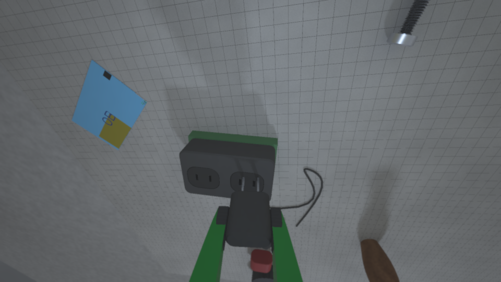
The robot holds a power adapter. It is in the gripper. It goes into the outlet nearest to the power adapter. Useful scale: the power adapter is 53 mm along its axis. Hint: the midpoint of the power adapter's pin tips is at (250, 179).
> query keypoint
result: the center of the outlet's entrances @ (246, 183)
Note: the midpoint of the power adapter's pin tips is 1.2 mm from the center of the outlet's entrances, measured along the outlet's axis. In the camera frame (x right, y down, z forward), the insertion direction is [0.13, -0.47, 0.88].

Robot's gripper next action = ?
Tilt the power adapter's back end 7 deg left and 7 deg toward the camera, pivoting on its tip. Shift the power adapter 2.7 mm left and 6.3 mm away from the camera. Then slide it straight in.

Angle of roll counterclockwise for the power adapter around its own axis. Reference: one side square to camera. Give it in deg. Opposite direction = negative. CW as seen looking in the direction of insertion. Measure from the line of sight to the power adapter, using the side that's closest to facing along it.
0

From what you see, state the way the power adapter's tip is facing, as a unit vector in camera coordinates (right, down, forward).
[0.03, -0.58, 0.81]

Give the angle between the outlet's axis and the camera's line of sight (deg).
42 deg

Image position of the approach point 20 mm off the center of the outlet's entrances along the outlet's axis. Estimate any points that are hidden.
(243, 199)

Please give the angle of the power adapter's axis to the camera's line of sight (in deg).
48 deg

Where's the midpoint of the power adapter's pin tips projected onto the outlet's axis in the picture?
(246, 184)

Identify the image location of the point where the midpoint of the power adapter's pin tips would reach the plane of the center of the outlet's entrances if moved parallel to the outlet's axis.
(250, 178)

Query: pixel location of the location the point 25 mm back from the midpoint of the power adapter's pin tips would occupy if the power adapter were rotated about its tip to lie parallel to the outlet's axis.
(246, 200)
